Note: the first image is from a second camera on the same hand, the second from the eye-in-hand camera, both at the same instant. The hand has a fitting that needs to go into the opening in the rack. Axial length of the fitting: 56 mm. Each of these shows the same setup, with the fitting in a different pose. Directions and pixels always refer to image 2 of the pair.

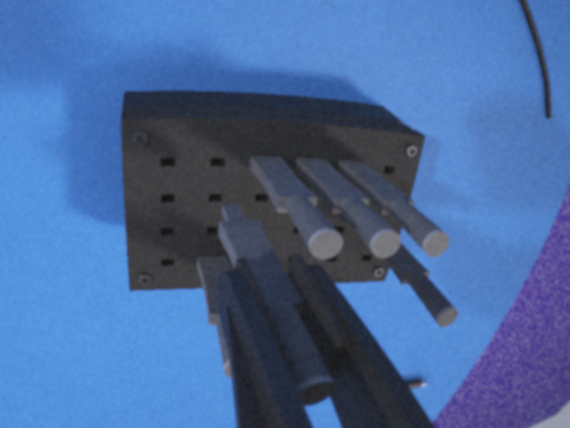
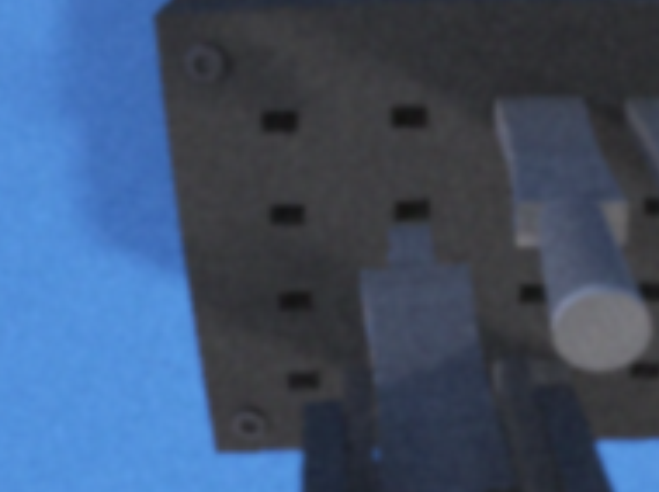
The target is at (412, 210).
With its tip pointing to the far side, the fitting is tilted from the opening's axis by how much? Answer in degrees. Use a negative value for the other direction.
-4
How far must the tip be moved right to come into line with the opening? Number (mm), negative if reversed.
0.2
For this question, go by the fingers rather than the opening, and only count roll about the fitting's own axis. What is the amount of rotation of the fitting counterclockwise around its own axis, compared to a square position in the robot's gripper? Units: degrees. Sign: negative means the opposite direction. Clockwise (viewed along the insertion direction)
0
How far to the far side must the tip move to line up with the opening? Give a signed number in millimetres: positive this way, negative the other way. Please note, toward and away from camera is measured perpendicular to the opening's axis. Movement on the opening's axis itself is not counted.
5.8
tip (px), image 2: (409, 236)
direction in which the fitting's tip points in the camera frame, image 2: [-0.15, -0.63, 0.76]

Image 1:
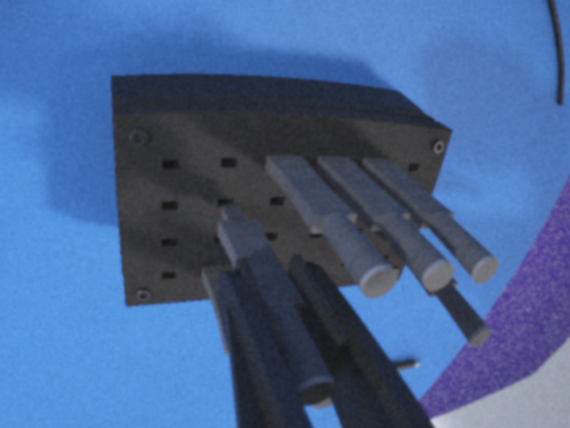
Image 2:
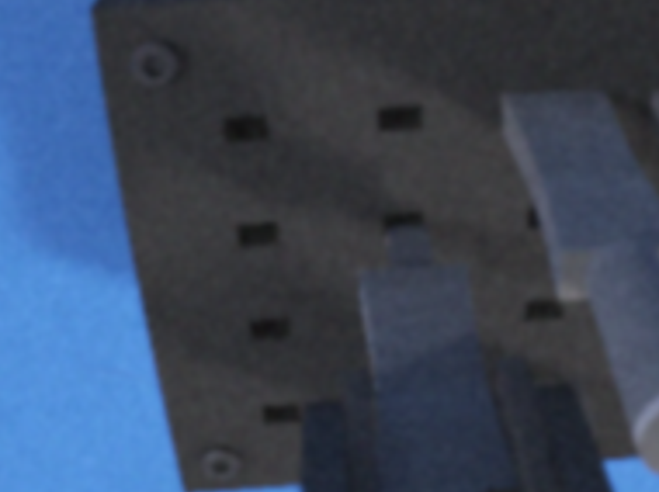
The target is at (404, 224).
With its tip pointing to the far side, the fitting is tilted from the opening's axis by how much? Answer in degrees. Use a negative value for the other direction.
0
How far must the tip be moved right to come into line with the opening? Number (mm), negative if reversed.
-0.1
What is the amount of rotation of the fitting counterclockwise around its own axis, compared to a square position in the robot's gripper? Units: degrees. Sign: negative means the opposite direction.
0
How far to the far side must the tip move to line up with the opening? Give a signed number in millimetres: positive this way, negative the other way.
0.0
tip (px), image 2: (407, 236)
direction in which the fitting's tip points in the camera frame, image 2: [-0.15, -0.63, 0.76]

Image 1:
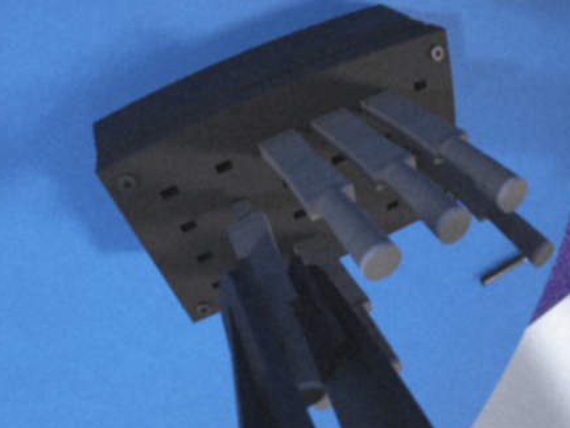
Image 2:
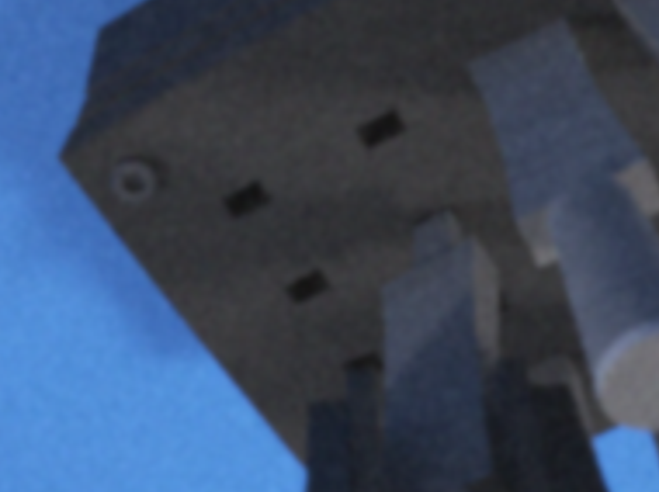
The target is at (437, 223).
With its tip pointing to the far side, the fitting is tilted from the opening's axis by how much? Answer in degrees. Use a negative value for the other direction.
-2
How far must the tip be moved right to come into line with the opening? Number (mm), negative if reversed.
0.0
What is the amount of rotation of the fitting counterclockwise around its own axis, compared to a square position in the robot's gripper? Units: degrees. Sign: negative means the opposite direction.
32
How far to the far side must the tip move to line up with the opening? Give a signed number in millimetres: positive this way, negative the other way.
-0.1
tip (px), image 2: (438, 225)
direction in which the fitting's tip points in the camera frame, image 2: [-0.07, -0.66, 0.75]

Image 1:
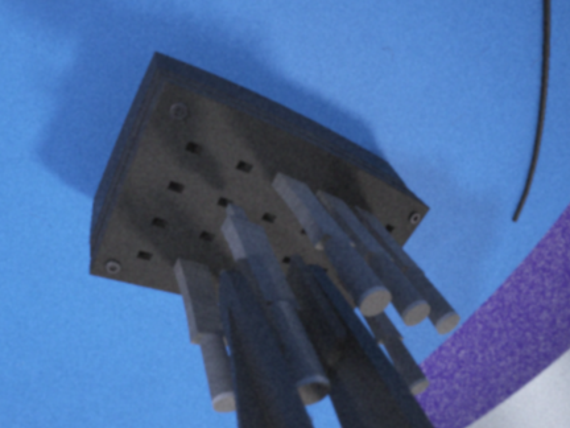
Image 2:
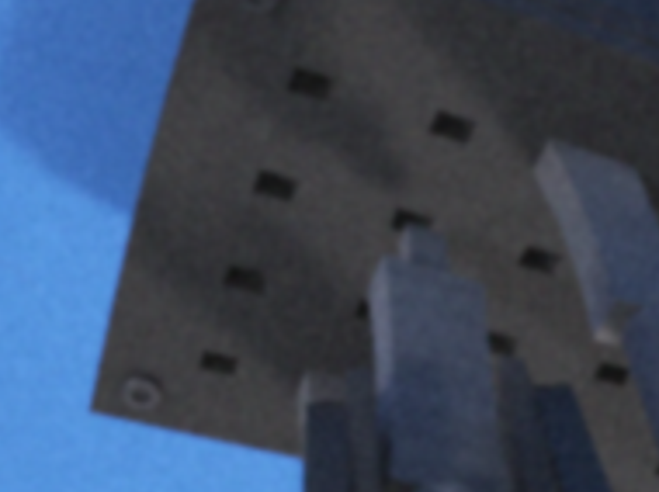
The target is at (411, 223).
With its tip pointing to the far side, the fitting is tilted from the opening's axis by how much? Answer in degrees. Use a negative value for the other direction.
1
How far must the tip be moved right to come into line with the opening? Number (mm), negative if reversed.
-0.8
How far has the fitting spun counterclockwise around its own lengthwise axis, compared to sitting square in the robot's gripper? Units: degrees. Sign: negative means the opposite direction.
-22
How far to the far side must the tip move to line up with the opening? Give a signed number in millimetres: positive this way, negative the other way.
1.5
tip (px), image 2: (422, 238)
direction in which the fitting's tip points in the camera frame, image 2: [-0.11, -0.62, 0.77]

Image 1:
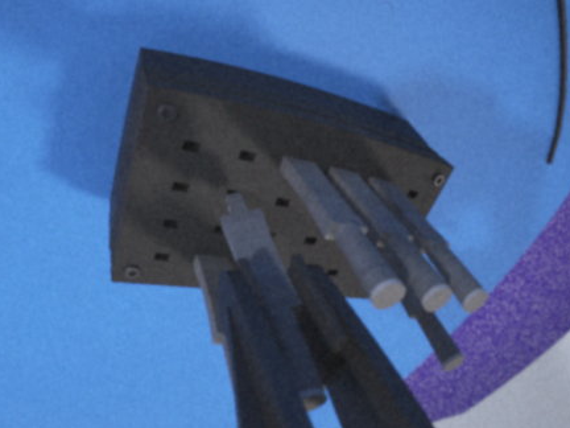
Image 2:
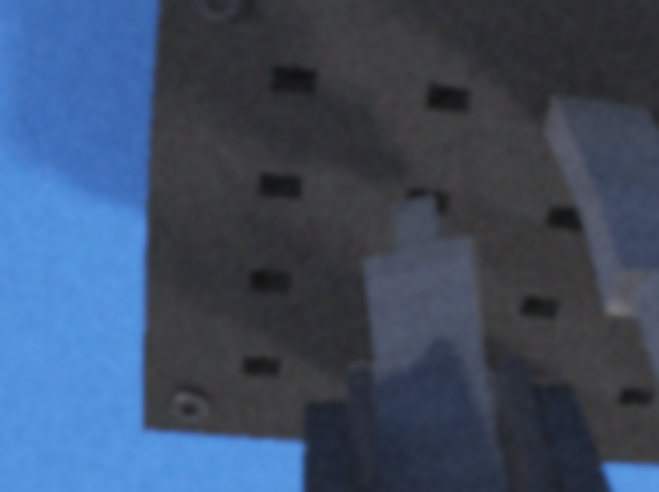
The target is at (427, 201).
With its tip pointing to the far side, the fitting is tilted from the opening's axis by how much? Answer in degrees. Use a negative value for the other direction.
-3
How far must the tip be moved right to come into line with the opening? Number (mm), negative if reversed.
1.2
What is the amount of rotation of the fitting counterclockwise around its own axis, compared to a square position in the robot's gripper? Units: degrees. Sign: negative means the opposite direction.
12
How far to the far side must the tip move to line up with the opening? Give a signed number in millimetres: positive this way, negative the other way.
1.7
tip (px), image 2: (415, 207)
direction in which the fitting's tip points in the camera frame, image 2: [-0.12, -0.71, 0.69]
